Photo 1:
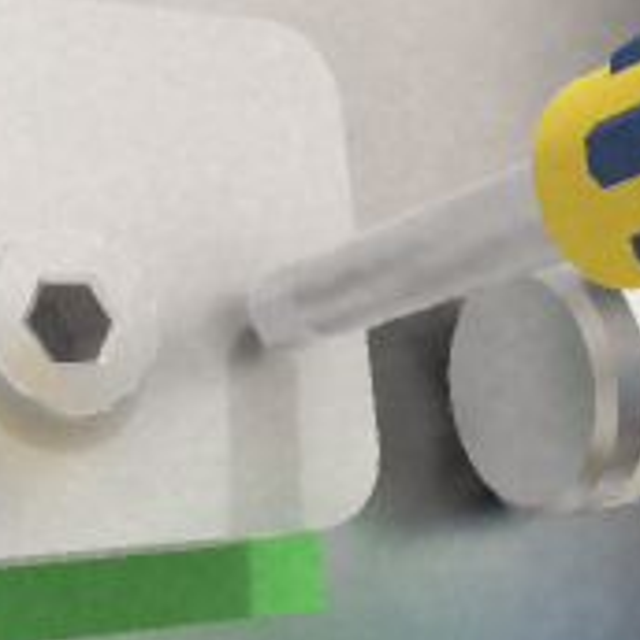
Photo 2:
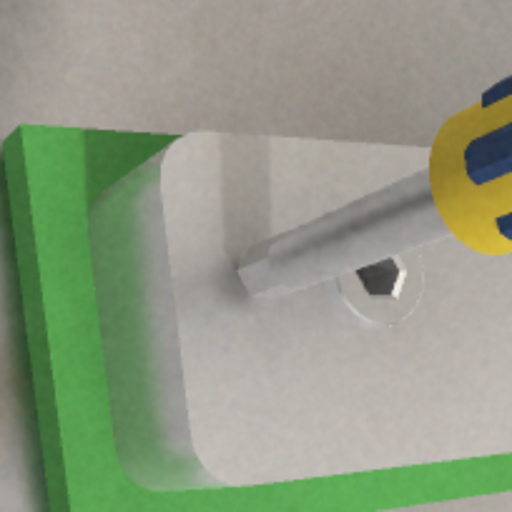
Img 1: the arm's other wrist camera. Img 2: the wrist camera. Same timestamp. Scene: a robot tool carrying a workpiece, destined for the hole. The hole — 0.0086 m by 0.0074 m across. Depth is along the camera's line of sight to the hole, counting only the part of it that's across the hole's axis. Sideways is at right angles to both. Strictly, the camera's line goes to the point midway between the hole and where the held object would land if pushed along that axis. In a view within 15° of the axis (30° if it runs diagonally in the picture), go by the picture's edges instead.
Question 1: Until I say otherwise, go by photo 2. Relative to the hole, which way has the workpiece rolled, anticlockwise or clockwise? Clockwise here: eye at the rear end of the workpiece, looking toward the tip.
clockwise
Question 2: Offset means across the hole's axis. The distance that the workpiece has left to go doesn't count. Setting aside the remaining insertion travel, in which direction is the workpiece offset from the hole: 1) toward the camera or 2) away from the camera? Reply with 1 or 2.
1
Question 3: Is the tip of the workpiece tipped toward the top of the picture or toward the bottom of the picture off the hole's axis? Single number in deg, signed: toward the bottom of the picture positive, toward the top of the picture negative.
0
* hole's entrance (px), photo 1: (74, 320)
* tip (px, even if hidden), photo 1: (279, 314)
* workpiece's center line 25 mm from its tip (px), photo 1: (415, 261)
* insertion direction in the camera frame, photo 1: [-0.56, 0.01, 0.83]
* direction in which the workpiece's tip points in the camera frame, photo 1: [-0.56, 0.01, 0.83]
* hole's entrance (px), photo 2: (381, 270)
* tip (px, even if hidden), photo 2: (260, 274)
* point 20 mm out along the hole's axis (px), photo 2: (458, 244)
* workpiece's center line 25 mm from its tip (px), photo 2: (351, 237)
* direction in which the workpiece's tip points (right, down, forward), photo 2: [-0.56, 0.01, 0.83]
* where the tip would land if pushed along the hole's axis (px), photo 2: (259, 274)
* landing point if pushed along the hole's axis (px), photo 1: (278, 315)
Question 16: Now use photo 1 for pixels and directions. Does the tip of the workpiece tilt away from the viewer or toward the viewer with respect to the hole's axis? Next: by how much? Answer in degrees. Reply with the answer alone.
0°
